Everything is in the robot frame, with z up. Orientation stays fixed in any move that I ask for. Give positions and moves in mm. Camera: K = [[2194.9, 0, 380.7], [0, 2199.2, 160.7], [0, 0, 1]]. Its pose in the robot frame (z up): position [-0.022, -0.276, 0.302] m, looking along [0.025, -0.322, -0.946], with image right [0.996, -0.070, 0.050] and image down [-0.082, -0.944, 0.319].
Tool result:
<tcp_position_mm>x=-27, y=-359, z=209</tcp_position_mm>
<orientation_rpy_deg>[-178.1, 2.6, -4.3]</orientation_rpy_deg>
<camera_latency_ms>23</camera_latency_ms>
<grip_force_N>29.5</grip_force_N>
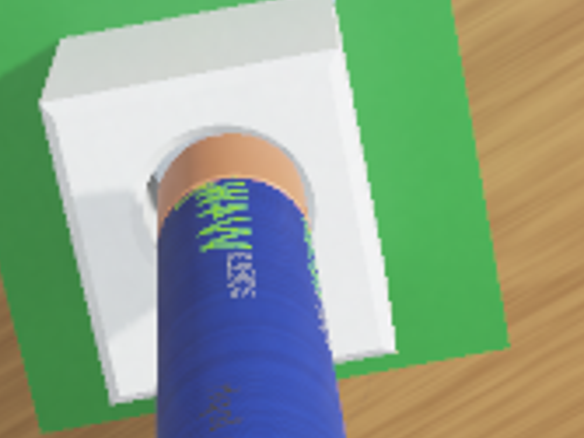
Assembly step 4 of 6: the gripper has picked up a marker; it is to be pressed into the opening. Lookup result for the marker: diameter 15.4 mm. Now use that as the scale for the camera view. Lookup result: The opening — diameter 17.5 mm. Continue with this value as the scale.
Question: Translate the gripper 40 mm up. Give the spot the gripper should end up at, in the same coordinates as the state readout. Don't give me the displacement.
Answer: x=-27, y=-359, z=249
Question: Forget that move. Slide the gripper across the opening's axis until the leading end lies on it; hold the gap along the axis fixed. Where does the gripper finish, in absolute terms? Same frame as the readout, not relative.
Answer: x=-28, y=-363, z=209
